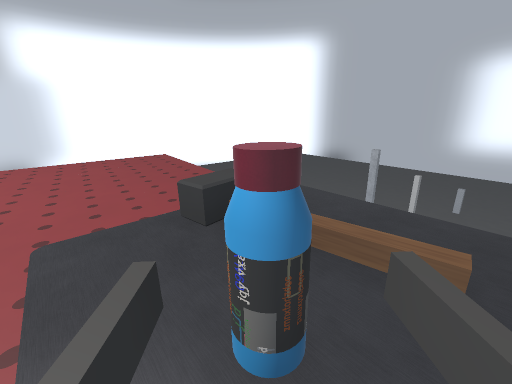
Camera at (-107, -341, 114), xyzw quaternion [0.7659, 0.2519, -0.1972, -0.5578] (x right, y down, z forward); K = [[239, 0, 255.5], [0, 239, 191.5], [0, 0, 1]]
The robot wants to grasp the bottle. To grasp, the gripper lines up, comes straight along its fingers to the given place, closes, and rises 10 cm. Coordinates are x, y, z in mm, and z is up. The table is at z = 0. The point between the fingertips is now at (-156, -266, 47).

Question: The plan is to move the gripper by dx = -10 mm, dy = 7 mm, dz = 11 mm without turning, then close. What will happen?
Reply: It's held firmly, and lifts cleanly.

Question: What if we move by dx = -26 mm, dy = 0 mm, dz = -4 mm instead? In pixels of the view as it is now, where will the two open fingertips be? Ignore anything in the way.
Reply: (132, 268) and (327, 260)

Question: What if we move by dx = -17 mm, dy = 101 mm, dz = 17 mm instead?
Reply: (263, 185) and (389, 181)
